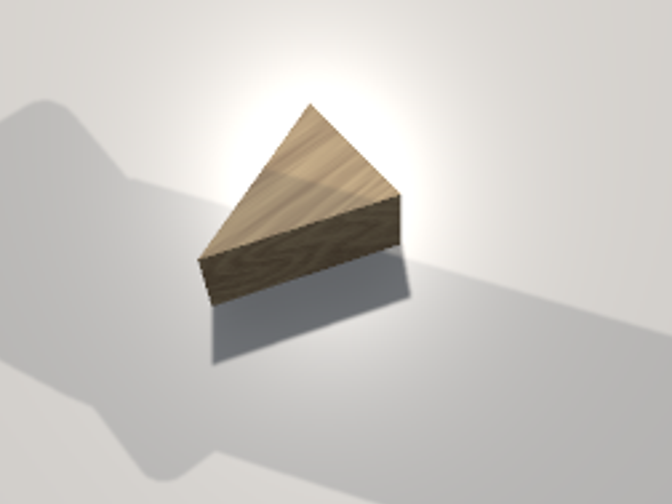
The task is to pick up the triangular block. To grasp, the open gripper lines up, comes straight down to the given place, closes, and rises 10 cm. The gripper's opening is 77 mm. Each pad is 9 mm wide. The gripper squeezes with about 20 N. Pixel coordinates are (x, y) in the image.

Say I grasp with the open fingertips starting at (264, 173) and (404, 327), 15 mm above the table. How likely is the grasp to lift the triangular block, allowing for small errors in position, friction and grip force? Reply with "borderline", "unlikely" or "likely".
likely
